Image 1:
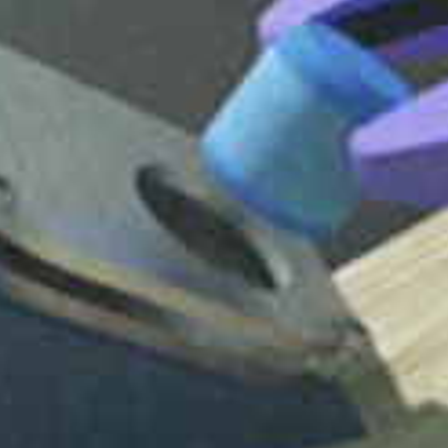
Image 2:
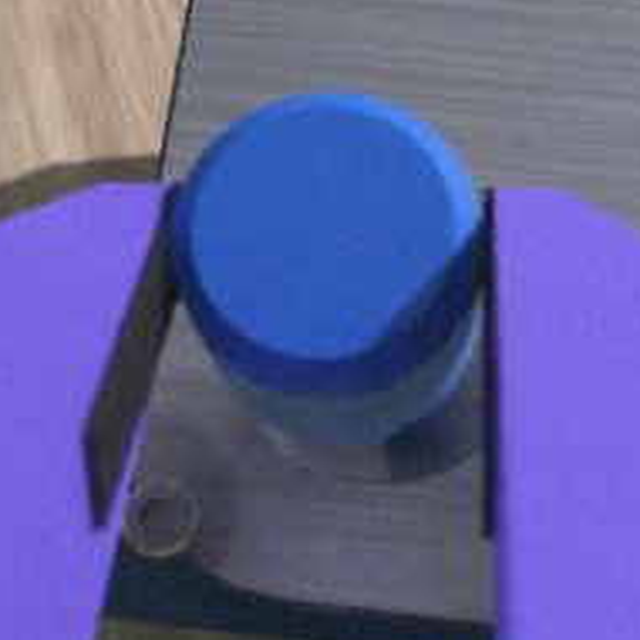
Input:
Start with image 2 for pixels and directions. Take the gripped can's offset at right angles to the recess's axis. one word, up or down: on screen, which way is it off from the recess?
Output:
down
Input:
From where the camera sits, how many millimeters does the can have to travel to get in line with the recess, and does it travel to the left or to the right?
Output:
3 mm, to the right
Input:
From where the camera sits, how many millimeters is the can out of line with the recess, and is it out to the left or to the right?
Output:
3 mm, to the left
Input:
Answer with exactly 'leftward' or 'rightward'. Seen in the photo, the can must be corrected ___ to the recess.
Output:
rightward
